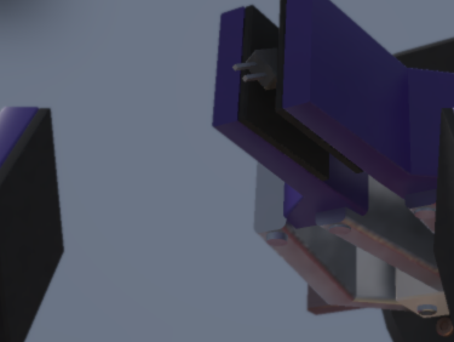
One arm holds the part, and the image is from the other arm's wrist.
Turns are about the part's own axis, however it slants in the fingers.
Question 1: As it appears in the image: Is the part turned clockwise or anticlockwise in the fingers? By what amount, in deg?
anticlockwise, 31°
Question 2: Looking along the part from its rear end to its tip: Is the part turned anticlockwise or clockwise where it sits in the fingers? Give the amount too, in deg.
clockwise, 31°
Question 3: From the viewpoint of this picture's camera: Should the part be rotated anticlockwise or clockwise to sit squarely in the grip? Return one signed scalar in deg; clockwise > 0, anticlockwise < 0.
31
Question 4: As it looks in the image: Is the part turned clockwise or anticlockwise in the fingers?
anticlockwise
